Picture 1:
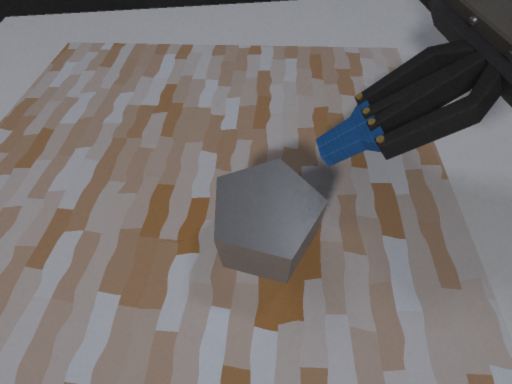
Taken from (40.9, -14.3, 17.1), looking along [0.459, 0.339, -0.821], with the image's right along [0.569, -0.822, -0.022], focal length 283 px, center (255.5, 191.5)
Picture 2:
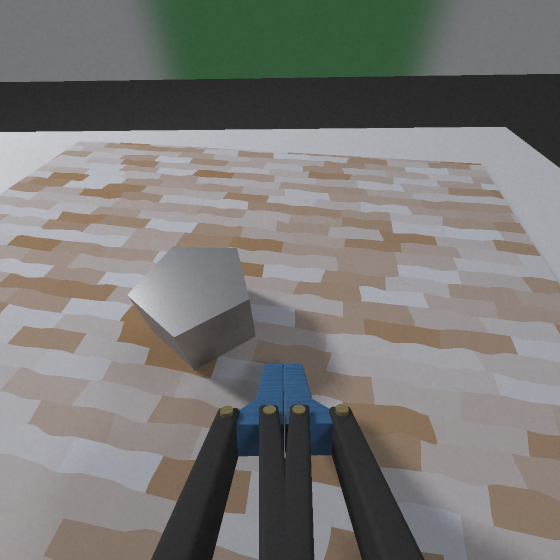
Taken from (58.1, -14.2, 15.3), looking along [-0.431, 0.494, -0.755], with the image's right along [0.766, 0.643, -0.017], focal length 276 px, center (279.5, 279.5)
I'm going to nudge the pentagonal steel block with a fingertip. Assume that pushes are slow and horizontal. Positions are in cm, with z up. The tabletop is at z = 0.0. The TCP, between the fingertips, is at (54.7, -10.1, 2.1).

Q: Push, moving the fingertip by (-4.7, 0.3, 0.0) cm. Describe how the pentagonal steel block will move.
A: It slides along with almost no turn.

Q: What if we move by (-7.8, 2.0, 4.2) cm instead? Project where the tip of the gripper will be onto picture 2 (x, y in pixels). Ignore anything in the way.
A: (193, 224)

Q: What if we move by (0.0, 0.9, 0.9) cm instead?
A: (294, 355)
